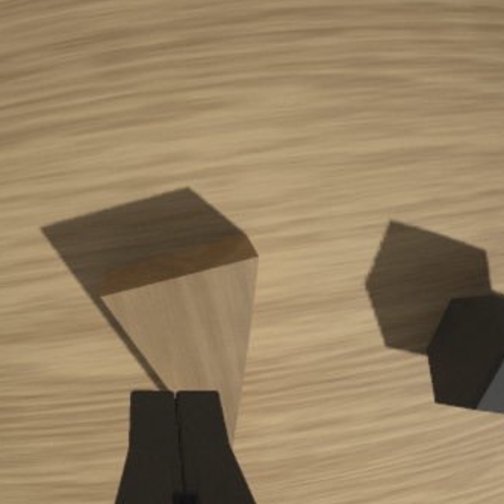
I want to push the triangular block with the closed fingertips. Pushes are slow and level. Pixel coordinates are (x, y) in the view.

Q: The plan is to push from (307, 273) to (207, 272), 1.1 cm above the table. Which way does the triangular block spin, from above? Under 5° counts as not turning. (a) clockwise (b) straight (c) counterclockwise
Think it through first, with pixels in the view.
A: In the view, it goes mostly left.
The center of mass is at (196, 336).
The push's line passes above the center of mass.
Pushing left, above the center of mass, turns it counterclockwise.
Answer: c
